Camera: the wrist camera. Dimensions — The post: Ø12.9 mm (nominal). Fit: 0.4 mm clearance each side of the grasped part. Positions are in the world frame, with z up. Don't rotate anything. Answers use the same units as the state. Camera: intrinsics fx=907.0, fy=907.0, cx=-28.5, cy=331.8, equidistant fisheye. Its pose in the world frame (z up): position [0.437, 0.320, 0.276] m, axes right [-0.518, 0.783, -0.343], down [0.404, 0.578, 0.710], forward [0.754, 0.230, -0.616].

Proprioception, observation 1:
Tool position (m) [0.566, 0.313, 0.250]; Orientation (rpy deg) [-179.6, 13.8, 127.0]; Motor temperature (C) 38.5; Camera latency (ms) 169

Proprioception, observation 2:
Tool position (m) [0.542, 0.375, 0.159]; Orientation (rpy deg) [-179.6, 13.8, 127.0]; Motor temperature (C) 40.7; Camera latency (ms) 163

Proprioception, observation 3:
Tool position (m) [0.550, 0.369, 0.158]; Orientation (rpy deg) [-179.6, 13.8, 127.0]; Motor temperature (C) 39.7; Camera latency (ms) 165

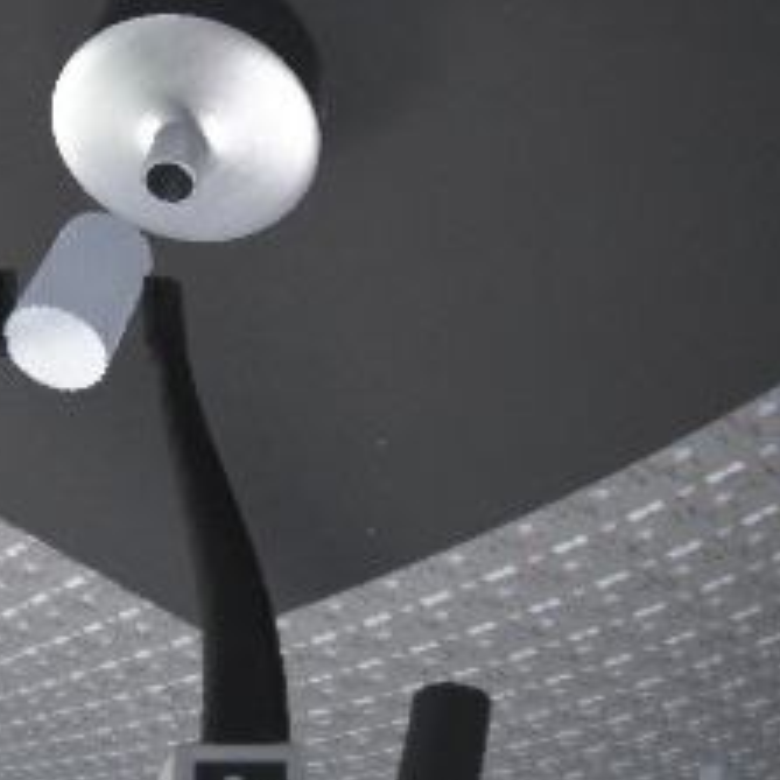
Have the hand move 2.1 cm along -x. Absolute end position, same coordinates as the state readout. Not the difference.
[0.529, 0.369, 0.158]

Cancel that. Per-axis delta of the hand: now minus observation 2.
[0.008, -0.006, -0.001]

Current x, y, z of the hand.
[0.550, 0.369, 0.158]

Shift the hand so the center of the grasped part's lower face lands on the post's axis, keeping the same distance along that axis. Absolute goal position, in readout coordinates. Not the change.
[0.546, 0.375, 0.158]
